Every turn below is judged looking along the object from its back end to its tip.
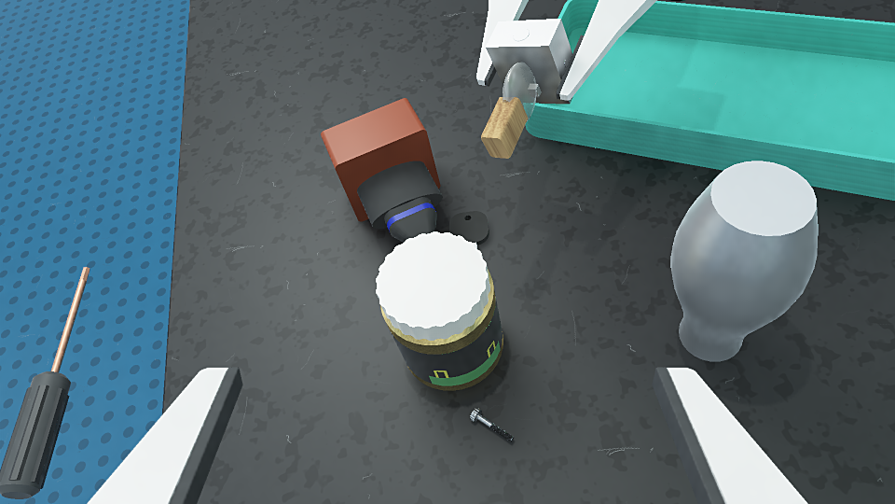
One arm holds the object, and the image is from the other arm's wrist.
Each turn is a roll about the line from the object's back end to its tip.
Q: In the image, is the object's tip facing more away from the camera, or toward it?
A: toward
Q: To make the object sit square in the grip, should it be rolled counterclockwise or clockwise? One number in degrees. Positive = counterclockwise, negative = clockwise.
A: +12.4
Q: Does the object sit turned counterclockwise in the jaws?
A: no
